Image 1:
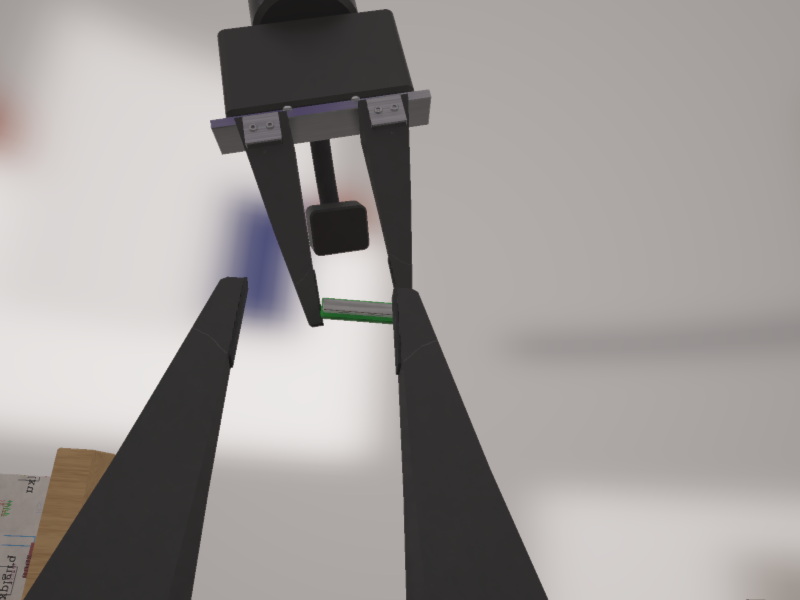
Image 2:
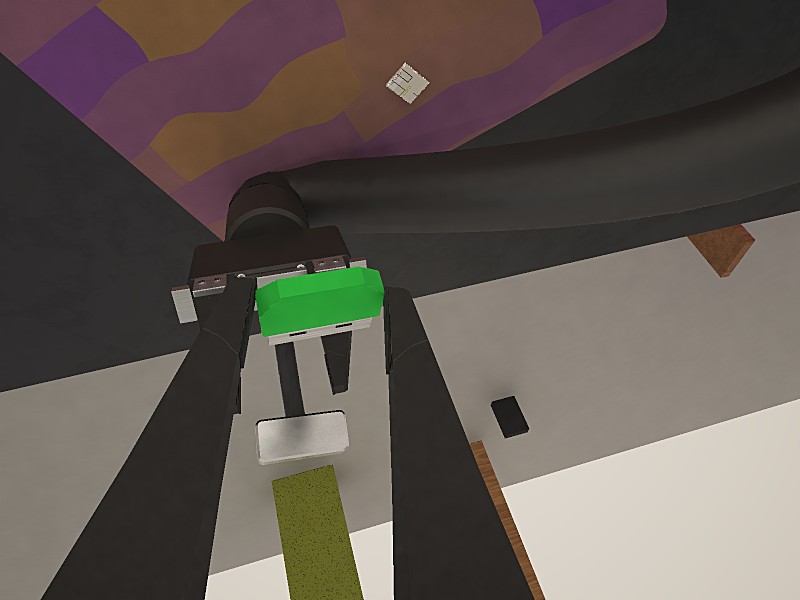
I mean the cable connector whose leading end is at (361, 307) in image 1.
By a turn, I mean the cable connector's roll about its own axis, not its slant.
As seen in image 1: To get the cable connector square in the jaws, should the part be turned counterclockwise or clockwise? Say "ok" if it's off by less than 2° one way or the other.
Counterclockwise
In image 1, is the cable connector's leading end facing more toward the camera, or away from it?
Toward
